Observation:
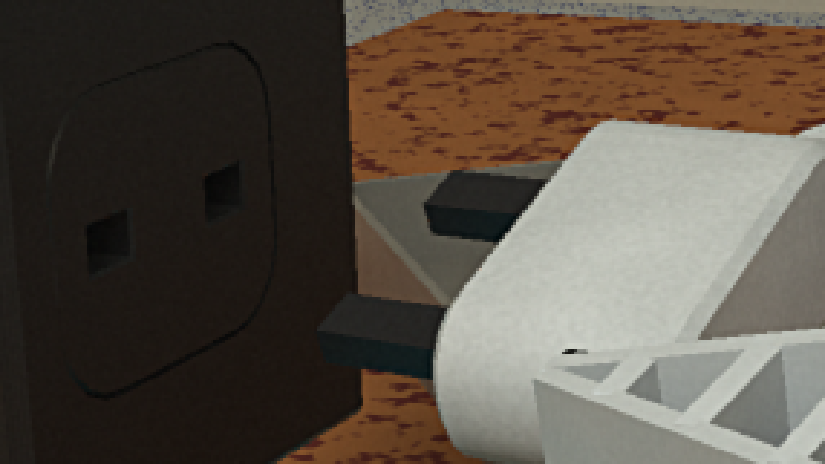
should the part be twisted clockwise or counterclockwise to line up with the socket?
clockwise
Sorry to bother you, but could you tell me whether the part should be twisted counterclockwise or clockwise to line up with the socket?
Clockwise
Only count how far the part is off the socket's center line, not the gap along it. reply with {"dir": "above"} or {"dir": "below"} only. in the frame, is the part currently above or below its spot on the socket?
{"dir": "below"}
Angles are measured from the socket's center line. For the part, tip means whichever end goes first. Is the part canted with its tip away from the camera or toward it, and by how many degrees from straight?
Tip away from the camera, 3°
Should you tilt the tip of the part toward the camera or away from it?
toward
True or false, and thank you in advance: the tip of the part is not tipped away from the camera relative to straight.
False
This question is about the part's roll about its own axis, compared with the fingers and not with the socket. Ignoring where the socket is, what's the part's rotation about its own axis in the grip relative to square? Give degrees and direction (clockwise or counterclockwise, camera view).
10° counterclockwise
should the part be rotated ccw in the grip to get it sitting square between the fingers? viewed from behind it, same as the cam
no
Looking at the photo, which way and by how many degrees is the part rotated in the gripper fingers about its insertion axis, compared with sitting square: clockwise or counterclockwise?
counterclockwise, 10°
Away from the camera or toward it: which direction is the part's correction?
Away from the camera.
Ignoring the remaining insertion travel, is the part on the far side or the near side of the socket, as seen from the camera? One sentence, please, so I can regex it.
It is on the near side.
